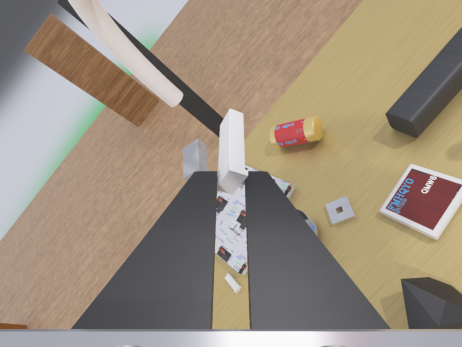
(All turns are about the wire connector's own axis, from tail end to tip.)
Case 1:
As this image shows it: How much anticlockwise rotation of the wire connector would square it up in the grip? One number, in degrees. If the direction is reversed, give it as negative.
+25

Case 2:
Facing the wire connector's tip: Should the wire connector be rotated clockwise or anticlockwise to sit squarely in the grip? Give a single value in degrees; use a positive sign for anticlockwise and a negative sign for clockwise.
-25

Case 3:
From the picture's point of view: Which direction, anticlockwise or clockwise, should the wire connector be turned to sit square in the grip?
anticlockwise

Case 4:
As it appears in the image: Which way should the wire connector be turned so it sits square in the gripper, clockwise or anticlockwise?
anticlockwise
